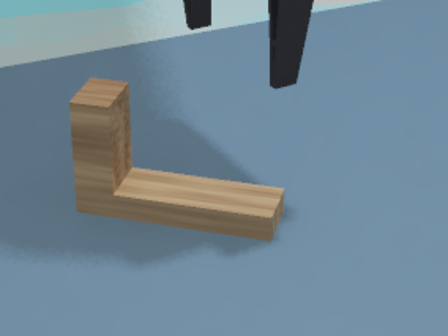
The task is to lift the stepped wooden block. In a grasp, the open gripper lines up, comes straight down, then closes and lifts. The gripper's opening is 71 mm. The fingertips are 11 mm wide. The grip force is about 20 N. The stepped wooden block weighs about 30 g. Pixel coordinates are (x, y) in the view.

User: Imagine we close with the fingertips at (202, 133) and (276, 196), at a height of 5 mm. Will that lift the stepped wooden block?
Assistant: No.
